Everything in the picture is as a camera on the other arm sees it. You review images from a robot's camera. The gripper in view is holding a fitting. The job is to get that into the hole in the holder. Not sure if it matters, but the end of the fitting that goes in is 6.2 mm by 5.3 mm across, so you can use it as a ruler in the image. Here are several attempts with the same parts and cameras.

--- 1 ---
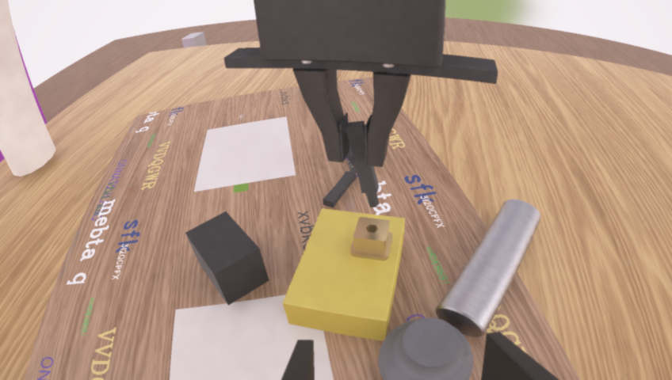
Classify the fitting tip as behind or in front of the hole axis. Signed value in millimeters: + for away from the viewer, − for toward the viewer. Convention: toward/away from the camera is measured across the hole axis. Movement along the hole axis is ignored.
6.9

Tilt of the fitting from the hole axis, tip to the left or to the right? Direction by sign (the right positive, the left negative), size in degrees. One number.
11

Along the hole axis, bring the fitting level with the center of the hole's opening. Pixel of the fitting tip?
(373, 220)

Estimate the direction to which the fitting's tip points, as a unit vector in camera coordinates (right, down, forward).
[0.23, 0.79, 0.57]

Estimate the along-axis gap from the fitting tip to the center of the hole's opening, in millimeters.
11.8

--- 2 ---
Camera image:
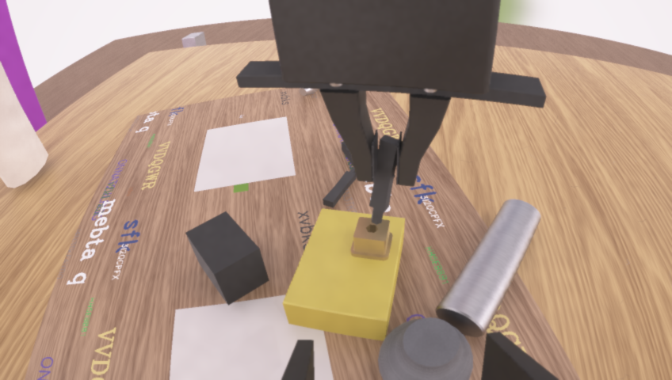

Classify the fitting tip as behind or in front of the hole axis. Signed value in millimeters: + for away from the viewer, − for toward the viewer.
-5.2

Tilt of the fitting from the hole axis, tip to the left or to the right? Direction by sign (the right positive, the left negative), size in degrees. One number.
-7

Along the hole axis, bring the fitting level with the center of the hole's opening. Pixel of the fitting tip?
(376, 235)

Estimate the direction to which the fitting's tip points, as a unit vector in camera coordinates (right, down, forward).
[-0.08, 0.77, 0.63]

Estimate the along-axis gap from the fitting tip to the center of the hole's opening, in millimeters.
10.8

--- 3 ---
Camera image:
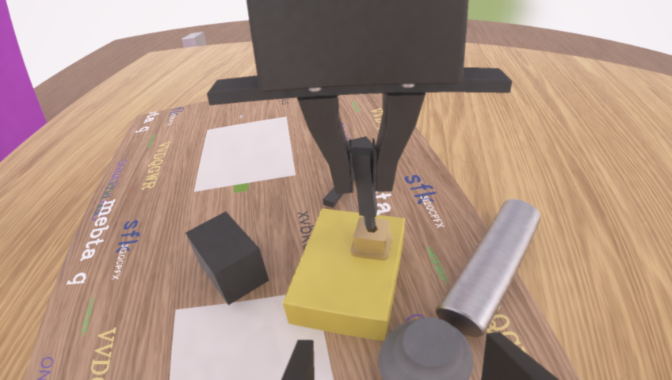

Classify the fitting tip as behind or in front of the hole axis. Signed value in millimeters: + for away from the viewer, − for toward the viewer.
-6.0

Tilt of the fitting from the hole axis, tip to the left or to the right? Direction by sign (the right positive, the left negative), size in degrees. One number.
4

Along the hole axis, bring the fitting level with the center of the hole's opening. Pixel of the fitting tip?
(370, 236)

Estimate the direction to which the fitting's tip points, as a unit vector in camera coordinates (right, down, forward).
[0.13, 0.71, 0.69]

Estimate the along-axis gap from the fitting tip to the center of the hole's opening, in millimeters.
8.1
